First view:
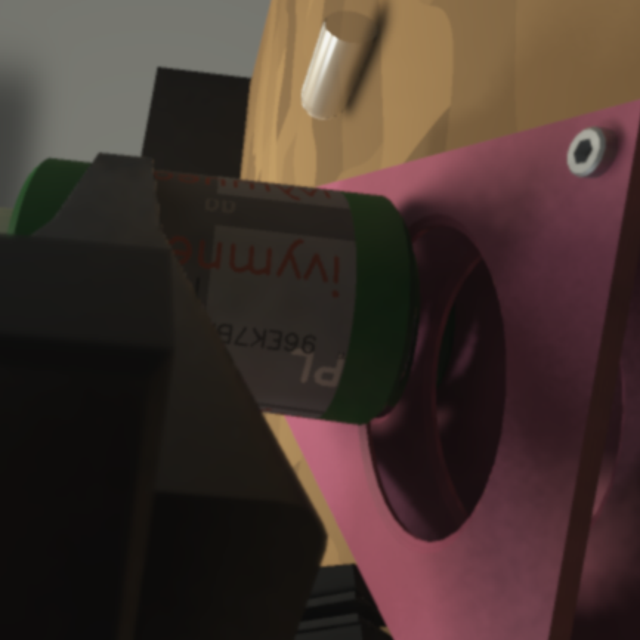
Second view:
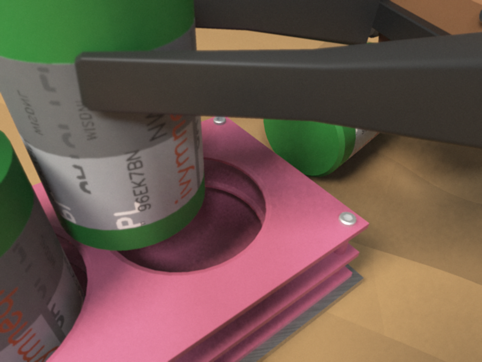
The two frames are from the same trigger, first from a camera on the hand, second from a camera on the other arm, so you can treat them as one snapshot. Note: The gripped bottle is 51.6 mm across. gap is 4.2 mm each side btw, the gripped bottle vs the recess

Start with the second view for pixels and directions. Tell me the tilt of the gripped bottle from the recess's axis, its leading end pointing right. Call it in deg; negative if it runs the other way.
-1
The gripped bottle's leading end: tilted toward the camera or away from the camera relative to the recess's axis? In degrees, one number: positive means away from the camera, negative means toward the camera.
+1
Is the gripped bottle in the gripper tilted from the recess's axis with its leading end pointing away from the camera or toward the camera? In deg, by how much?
away, 1°
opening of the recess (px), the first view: (411, 372)
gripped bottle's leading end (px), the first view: (370, 308)
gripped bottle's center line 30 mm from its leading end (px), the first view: (239, 292)
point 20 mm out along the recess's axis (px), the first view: (310, 357)
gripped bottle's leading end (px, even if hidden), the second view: (134, 196)
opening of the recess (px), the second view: (186, 203)
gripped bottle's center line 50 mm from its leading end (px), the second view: (103, 66)
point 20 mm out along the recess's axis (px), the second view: (180, 161)
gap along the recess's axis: 4.4 mm
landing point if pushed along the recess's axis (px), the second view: (136, 205)
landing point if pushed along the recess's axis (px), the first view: (390, 311)
